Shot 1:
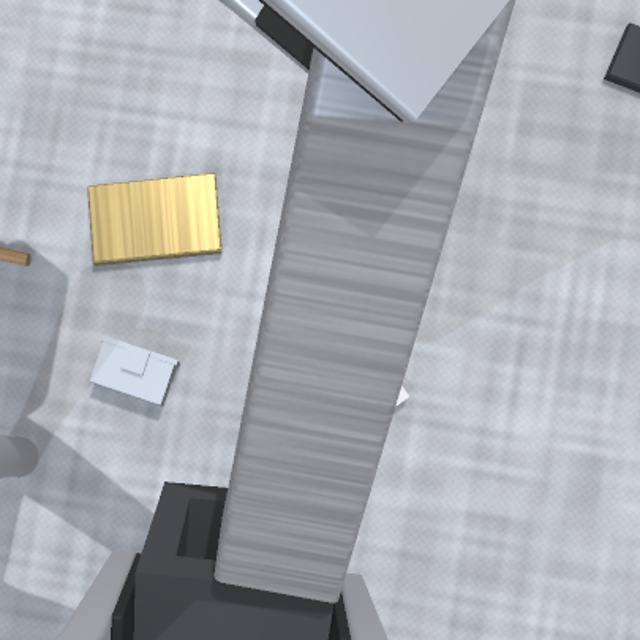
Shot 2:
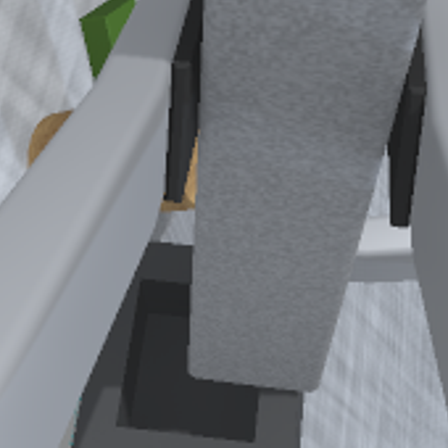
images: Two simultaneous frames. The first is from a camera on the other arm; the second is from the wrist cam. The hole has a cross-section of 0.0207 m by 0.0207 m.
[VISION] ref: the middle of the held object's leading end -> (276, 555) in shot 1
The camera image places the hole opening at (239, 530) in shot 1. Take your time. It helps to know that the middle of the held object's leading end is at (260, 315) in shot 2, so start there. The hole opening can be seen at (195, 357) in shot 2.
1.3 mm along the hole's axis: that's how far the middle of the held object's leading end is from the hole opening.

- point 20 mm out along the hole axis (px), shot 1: (248, 429)
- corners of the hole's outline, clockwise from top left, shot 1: (189, 497), (294, 508), (297, 568), (175, 556)
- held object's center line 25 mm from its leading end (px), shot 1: (308, 422)
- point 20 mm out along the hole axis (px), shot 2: (191, 322)
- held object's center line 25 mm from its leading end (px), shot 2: (270, 248)
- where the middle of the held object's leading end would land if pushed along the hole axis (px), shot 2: (260, 317)
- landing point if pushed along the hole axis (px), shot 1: (275, 562)
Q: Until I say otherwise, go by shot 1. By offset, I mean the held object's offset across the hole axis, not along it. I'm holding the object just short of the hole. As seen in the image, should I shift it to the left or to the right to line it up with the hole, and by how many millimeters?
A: To the left, 6.9 mm
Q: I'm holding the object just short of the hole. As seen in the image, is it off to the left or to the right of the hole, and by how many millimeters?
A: To the right, 6.9 mm
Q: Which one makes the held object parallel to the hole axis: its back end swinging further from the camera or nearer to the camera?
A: further
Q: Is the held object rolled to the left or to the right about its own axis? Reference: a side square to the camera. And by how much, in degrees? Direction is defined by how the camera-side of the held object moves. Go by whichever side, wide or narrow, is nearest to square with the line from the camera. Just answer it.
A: 8 degrees right
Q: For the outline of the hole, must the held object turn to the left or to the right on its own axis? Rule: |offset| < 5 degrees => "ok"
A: ok
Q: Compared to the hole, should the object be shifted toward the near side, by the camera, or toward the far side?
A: Toward the far side, 9.0 mm.
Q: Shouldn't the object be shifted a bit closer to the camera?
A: No
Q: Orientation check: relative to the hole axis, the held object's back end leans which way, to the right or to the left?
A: right
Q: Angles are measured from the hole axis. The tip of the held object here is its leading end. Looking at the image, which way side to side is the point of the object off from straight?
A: Left
